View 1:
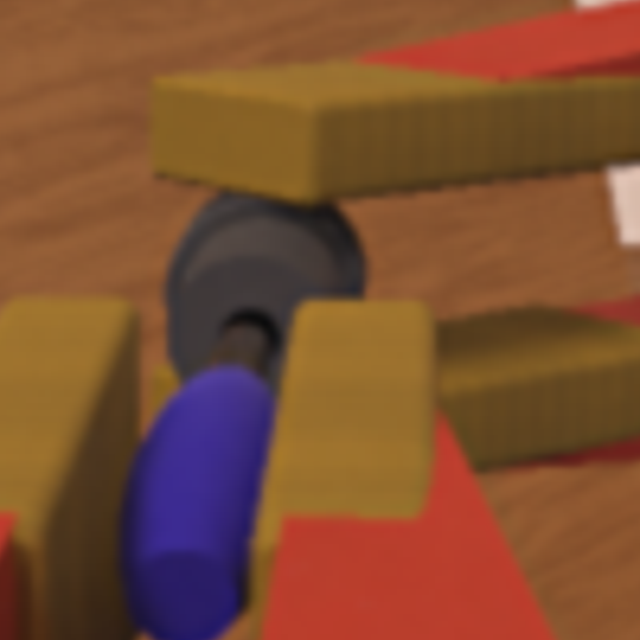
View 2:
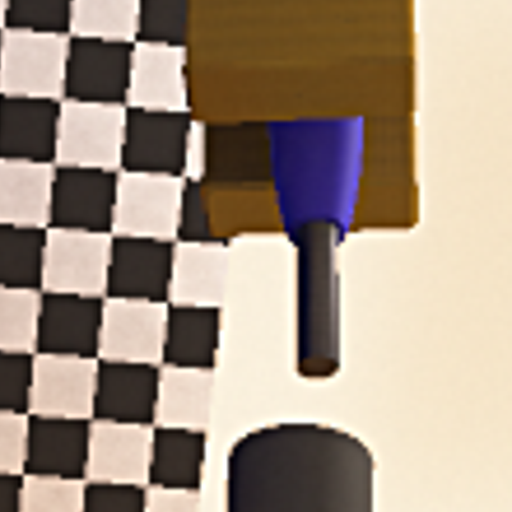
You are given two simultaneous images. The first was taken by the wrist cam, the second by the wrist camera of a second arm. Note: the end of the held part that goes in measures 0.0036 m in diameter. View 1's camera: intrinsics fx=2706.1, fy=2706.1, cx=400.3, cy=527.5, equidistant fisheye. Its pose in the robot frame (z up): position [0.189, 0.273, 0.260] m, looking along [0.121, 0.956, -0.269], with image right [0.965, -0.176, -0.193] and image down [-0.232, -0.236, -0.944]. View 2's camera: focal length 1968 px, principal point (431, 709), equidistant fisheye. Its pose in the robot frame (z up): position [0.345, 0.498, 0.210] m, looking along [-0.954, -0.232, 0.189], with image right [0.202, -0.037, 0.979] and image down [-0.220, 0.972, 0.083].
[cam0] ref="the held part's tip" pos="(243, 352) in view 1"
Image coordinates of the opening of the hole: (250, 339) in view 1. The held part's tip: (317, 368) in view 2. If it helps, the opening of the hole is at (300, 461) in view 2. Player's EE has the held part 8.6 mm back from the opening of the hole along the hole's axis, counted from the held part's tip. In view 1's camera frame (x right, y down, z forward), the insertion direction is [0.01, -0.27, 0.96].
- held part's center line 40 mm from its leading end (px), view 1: (192, 557)
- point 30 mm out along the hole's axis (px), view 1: (216, 453)
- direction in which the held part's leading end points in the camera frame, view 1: [0.00, -0.31, 0.95]
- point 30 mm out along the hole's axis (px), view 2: (313, 162)
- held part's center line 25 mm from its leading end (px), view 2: (316, 129)
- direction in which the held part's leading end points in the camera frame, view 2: [0.04, 0.91, -0.40]
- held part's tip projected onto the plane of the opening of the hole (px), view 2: (314, 461)
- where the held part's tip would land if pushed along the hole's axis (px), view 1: (252, 323)
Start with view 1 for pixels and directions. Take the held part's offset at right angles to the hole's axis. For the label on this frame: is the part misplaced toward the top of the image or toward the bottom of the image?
Top
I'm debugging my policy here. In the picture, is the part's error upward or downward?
Upward
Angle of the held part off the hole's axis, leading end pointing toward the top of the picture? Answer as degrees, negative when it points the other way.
2
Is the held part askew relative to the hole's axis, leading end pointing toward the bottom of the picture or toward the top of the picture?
up
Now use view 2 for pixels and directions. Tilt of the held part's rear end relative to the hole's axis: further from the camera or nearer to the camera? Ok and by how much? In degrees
0 degrees
